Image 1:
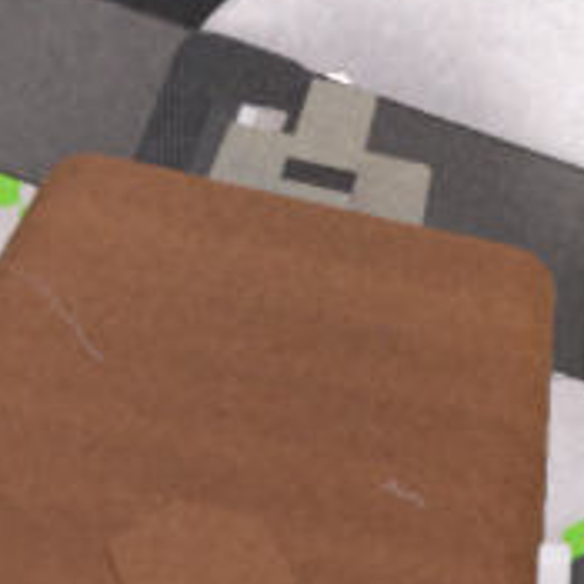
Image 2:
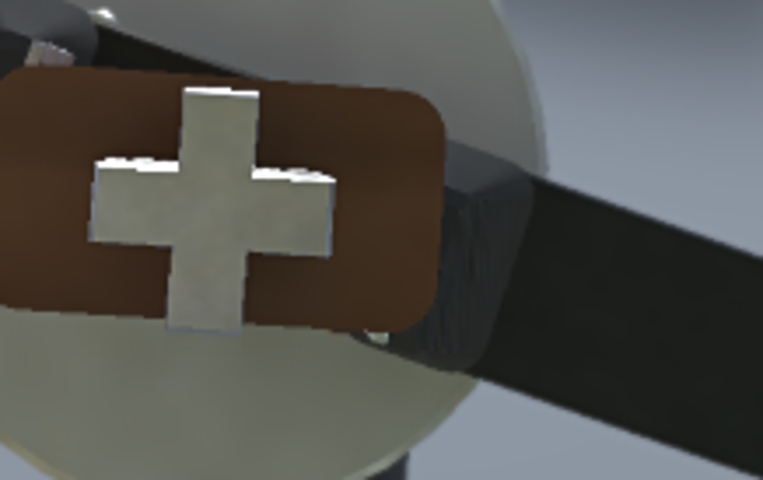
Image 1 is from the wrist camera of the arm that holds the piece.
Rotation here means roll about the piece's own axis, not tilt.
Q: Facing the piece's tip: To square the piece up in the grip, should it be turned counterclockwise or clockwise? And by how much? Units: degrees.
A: Clockwise, 15°
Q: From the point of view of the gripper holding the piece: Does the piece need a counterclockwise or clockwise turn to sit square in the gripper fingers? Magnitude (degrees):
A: Counterclockwise, 15°
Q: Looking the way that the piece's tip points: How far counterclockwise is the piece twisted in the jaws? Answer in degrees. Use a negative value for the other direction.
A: -15
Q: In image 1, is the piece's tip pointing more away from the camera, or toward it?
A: Away
